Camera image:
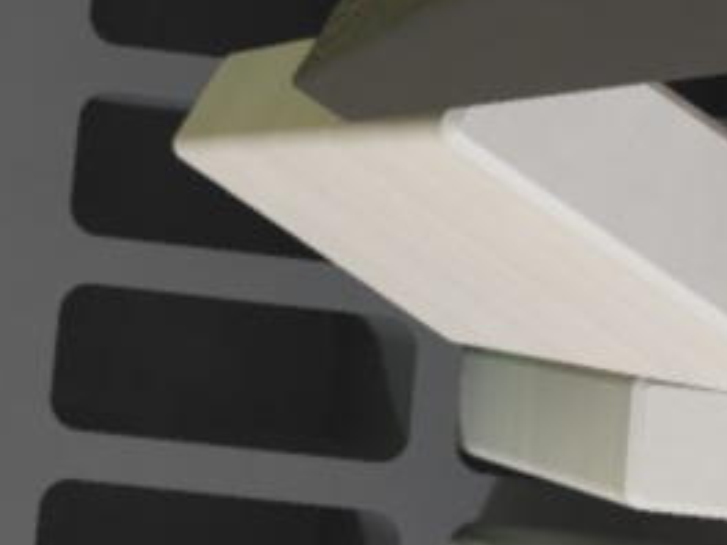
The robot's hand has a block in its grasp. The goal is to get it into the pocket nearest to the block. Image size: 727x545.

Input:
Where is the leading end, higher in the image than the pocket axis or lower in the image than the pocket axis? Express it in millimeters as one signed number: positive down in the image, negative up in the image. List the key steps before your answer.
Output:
Leading end at [343, 197], pocket at [253, 181]
Gap along the axis ≈ 14.0 mm
Pushed straight in, it lands at [294, 197]
Its miss has a component of 16.7 px down in the image
Scale that way ≈ 12.57 px/mm
Offset = 16.7 / 12.57 = 1.3 mm
Answer: +1.3
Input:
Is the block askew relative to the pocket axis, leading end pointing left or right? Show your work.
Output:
Leading end at [343, 197]
50 mm back along its center line: [654, 204]
If it were straight, that would be at [611, 198]
The difference has a component of 43.1 px right
At about 18.42 px/mm, that's 43.1 / 18.42 = 2.3 mm
Its tail end leans asin(2.3 / 50) = 3° that way, so its leading end points left
Answer: Left
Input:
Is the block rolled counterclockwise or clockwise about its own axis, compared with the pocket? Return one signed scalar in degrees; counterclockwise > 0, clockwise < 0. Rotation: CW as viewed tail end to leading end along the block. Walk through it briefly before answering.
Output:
Across its leading end, its midline runs from [316, 240] to [369, 155]
Matched to the pocket, that would run from [338, 248] to [347, 147]
So it's rolled about 27° clockwise
Answer: -27
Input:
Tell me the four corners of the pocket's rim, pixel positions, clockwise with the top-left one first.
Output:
[81, 88], [435, 129], [423, 273], [66, 233]
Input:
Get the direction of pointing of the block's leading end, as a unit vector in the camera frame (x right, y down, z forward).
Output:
[-0.14, 0.10, 0.99]
